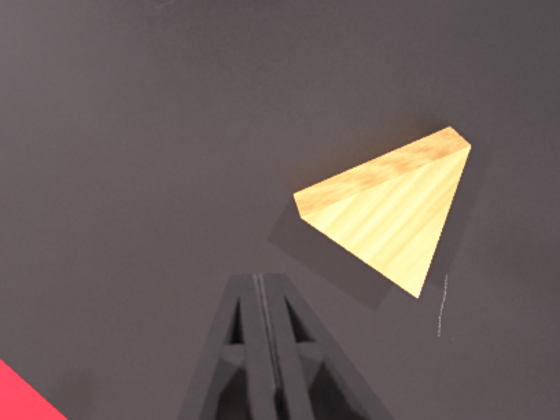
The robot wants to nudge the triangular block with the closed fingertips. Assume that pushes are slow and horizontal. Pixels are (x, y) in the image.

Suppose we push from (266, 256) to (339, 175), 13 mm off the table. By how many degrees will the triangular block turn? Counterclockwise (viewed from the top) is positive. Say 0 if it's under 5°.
-39
